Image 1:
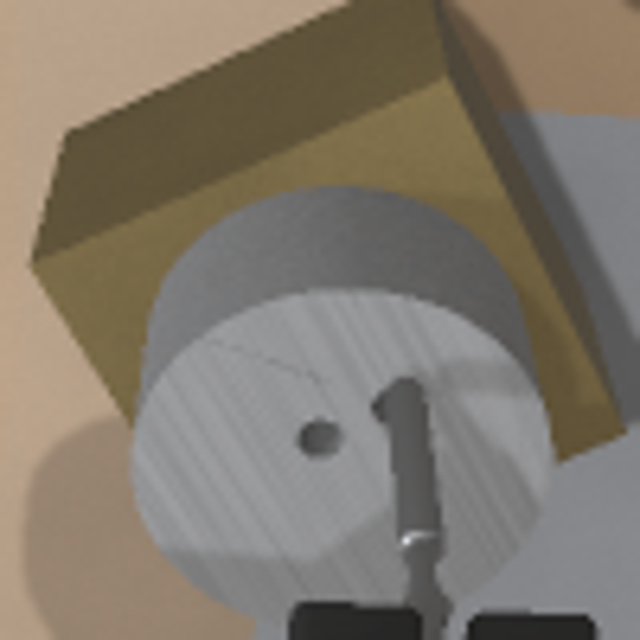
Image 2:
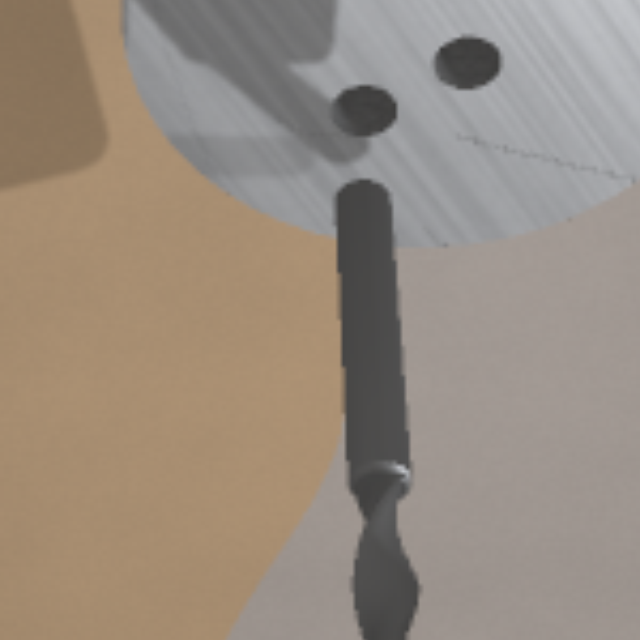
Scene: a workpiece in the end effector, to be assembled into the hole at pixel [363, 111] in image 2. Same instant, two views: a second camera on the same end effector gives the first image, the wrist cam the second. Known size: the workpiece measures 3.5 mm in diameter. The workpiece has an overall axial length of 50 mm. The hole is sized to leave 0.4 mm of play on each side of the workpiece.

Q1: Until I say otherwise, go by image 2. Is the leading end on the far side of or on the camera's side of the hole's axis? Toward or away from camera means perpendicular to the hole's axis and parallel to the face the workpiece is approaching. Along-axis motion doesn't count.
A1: Far side
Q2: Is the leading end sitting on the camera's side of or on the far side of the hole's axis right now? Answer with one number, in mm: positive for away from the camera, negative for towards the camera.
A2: 3.8
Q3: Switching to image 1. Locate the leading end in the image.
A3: (404, 392)
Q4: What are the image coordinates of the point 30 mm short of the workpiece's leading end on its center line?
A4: (429, 615)
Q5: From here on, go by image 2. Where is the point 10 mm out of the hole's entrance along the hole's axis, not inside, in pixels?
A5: (371, 225)
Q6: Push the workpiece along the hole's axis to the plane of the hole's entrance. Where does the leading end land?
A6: (360, 158)
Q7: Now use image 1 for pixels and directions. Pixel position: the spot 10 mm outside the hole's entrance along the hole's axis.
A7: (402, 473)
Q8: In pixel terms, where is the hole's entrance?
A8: (395, 408)
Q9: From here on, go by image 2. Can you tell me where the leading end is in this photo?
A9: (362, 196)
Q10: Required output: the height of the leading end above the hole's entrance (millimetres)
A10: 3.4 mm
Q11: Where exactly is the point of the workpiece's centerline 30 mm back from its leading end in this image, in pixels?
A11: (387, 608)
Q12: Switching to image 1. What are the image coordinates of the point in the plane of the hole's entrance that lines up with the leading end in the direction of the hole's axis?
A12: (402, 370)
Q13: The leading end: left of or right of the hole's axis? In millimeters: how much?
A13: Right, 0.9 mm
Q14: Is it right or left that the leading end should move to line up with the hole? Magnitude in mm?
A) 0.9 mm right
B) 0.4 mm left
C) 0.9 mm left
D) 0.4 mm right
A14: C
